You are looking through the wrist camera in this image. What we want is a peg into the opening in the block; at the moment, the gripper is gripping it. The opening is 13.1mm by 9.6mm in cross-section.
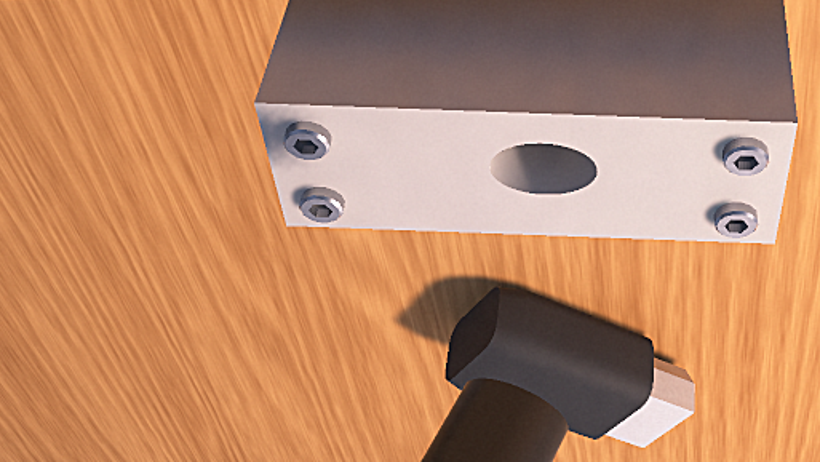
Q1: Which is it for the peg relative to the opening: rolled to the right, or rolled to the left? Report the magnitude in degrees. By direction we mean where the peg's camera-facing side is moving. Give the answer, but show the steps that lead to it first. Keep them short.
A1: Across its tip, its midline runs from (465, 390) to (567, 426)
Matched to the opening, that would run from (465, 387) to (567, 429)
So it's rolled about 5° to the left
=> left, 5 degrees
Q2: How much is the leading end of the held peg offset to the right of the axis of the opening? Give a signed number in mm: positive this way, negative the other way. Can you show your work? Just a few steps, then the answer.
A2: Tip at (515, 408), opening at (543, 169)
Gap along the axis ≈ 30.9 mm
Pushed straight in, it lands at (538, 171)
Its miss has a component of 5.0 px to the left
Scale that way ≈ 8.29 px/mm
Offset = 5.0 / 8.29 = 0.6 mm
=> -0.6
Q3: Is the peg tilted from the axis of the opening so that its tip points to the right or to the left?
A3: right
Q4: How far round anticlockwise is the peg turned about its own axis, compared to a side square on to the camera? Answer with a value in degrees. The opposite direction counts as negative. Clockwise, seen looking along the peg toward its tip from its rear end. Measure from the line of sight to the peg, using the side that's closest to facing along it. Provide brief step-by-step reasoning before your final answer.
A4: Across its tip, its midline runs from (465, 390) to (567, 426)
Square to the camera, that would run from (466, 379) to (565, 436)
So it's rolled about 21° anticlockwise
=> +21
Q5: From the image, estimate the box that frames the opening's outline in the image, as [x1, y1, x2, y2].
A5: [489, 143, 596, 194]
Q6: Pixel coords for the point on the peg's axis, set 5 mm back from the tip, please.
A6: (493, 450)
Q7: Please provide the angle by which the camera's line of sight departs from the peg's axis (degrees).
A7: 63 degrees
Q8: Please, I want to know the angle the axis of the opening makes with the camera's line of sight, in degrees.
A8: 51 degrees
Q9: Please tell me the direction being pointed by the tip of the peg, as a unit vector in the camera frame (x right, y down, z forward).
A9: [0.39, -0.59, 0.71]
